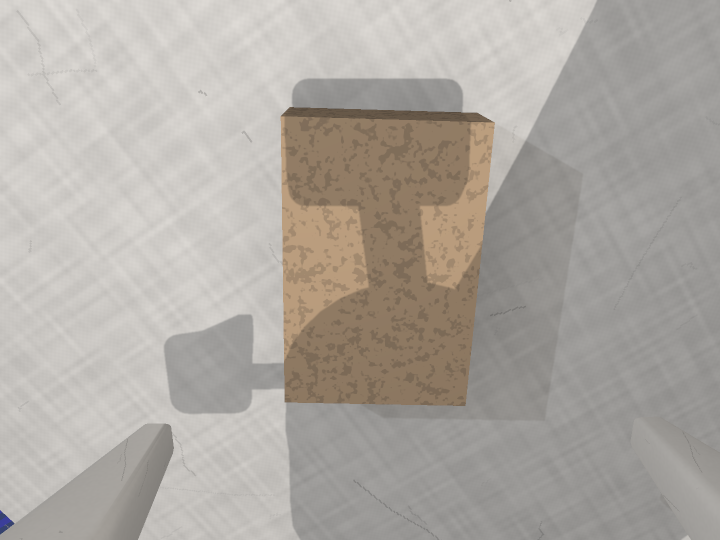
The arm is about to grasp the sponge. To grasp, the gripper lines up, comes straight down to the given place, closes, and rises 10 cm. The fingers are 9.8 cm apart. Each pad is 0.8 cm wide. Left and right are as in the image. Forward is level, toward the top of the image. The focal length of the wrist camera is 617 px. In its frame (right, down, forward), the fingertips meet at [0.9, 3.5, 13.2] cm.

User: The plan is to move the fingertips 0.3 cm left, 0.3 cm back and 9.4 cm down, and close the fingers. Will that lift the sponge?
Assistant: No.

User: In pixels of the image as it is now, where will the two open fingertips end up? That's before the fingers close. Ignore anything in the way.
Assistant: [236, 287] and [510, 283]
